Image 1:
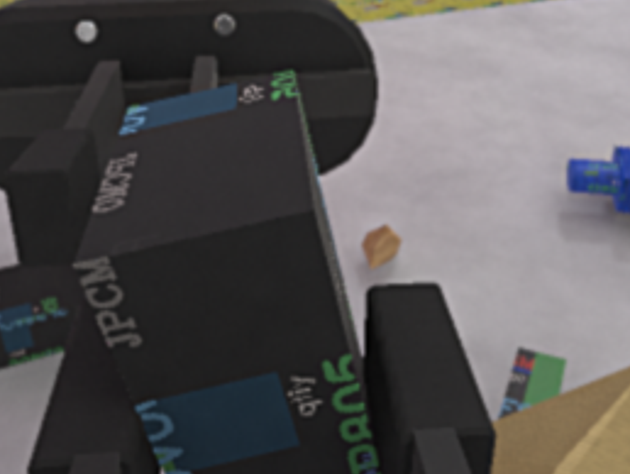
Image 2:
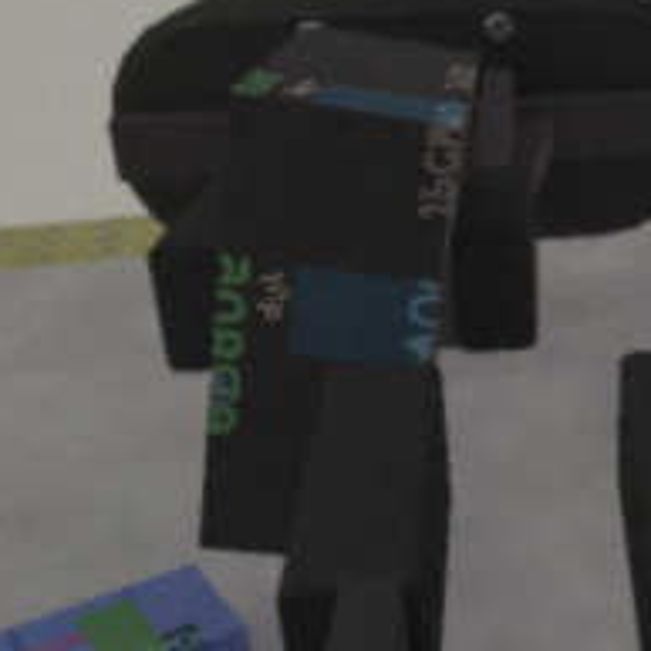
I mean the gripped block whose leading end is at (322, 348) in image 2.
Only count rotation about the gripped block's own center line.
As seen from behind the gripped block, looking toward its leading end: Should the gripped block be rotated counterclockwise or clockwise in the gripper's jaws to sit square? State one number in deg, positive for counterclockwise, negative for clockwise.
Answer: -12

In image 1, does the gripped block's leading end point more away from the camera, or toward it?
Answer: Away
